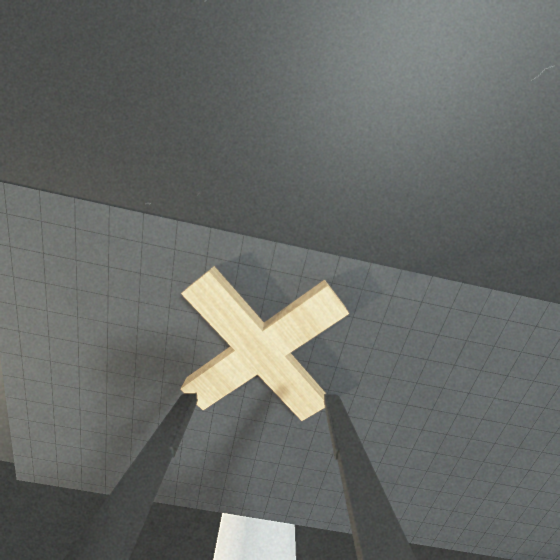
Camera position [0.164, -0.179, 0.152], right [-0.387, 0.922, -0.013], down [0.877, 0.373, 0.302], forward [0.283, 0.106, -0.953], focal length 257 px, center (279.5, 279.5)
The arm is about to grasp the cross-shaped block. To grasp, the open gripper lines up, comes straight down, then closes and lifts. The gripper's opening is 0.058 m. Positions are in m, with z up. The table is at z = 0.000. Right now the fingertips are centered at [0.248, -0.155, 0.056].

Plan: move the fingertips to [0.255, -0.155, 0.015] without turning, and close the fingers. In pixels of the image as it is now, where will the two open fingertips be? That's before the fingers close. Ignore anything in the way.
[215, 357] and [308, 358]

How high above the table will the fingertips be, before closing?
0.015 m

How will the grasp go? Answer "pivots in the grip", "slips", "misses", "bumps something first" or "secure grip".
misses
